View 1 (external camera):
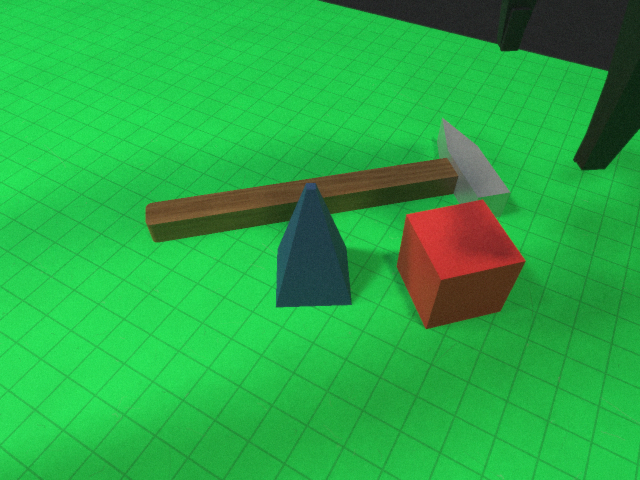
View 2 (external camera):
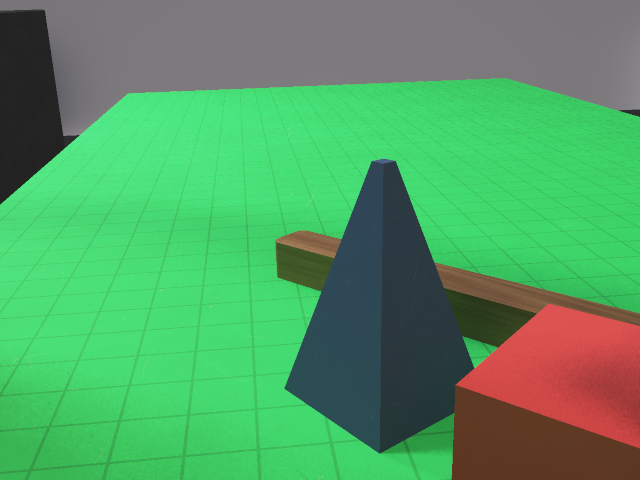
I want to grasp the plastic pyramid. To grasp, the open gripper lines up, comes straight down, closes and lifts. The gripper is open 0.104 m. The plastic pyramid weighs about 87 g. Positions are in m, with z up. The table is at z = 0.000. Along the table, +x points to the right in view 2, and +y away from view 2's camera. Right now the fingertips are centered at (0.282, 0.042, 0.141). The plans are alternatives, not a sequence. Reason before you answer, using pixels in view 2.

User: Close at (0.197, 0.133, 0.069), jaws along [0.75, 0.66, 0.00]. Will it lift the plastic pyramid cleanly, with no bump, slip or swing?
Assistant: Open fingertips: (270, 259) and (482, 192)
Their height above the table: 0.069 m
Way in: clear.
The fingers overlap it by 0.021 m from their tips.
Width at the pads: 0.016 m
Once gripped, the pads press on it about 15° from head-on.
Weight: about 87 g
Center of mass: (383, 333), 0.004 m horizontally from the middle of where it's gripped
The pads can hold that.
Answer: Yes.

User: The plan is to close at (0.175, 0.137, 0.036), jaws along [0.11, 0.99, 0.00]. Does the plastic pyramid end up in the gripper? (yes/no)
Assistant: Open fingertips: (309, 377) and (338, 255)
Their height above the table: 0.036 m
Way in: clear.
The fingers overlap it by 0.023 m from their tips.
They meet a corner or a slope.
That's too steep for friction to hold.
Answer: no

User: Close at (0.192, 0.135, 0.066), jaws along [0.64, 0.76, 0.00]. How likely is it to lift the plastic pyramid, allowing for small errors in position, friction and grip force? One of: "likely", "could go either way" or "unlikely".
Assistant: Open fingertips: (272, 272) and (451, 194)
Their height above the table: 0.066 m
Way in: clear.
The fingers overlap it by 0.023 m from their tips.
Width at the pads: 0.019 m
Once gripped, the pads press on it about 15° from head-on.
Weight: about 87 g
Center of mass: (383, 333), 0.002 m horizontally from the middle of where it's gripped
The pads can hold that.
Answer: likely

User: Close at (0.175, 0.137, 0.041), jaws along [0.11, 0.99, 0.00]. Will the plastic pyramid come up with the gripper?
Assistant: Open fingertips: (308, 363) and (338, 245)
Their height above the table: 0.041 m
Way in: clear.
The fingers overlap it by 0.018 m from their tips.
They meet a corner or a slope.
That's too steep for friction to hold.
Answer: No
